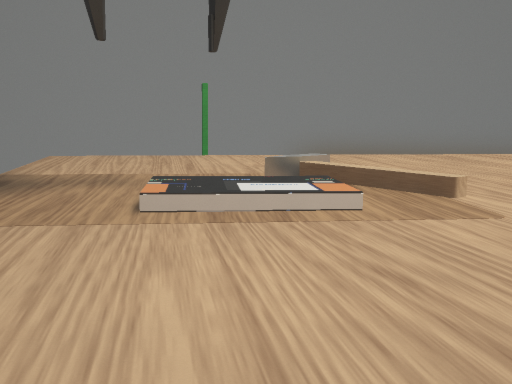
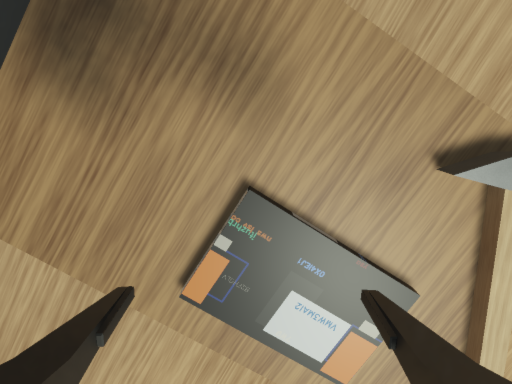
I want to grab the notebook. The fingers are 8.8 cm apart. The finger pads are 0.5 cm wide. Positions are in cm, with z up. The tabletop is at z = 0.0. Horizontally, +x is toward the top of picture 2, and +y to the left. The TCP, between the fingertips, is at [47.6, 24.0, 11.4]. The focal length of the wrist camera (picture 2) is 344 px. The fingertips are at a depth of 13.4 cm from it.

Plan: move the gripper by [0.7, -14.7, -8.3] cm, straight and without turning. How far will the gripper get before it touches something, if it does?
All the way

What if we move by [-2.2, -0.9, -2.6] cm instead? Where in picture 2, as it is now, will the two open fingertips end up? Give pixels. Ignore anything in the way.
[175, 304] and [359, 306]

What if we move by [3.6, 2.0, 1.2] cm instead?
[53, 210] and [320, 215]
